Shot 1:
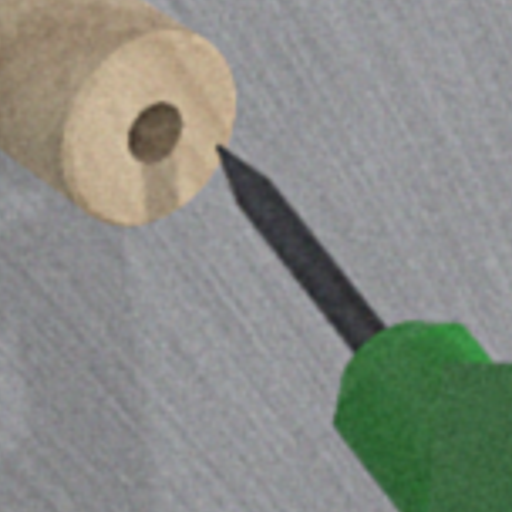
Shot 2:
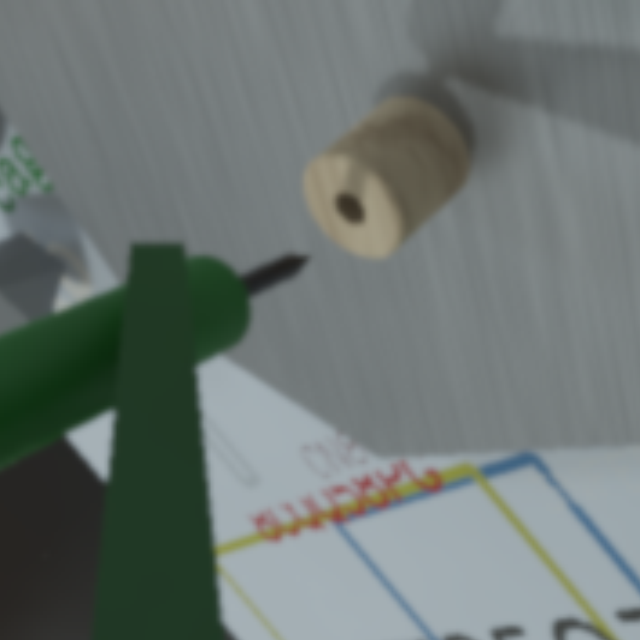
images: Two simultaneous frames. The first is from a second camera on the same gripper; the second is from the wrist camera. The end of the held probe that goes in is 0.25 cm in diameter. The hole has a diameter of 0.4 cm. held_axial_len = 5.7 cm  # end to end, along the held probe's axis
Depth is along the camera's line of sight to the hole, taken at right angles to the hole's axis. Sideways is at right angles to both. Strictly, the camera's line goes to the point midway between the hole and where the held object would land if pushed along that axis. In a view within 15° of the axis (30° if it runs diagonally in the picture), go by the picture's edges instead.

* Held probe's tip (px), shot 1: (217, 145)
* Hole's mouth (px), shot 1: (155, 133)
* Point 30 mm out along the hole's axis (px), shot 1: (492, 361)
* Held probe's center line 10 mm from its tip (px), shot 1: (317, 273)
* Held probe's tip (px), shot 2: (309, 257)
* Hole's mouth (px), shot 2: (350, 208)
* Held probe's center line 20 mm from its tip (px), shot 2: (195, 309)
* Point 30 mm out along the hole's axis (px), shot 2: (153, 380)
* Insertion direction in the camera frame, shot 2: [0.67, -0.58, 0.46]
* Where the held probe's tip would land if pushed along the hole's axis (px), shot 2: (347, 223)
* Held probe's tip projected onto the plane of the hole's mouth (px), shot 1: (151, 102)
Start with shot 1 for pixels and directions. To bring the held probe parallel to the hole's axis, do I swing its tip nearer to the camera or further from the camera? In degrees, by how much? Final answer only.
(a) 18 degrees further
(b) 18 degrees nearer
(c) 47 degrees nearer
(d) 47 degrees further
a
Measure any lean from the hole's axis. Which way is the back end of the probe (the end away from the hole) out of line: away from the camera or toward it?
Away from the camera
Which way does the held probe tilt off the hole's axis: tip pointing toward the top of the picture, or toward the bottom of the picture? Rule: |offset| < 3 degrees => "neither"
Up
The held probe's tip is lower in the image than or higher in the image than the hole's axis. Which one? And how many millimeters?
1 mm higher
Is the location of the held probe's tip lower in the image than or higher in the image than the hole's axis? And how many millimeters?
1 mm higher
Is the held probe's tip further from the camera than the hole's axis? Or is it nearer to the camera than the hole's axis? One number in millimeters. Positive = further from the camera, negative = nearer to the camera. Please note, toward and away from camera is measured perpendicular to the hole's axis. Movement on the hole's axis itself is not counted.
-2
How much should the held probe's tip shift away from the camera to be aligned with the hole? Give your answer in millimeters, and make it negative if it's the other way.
+2
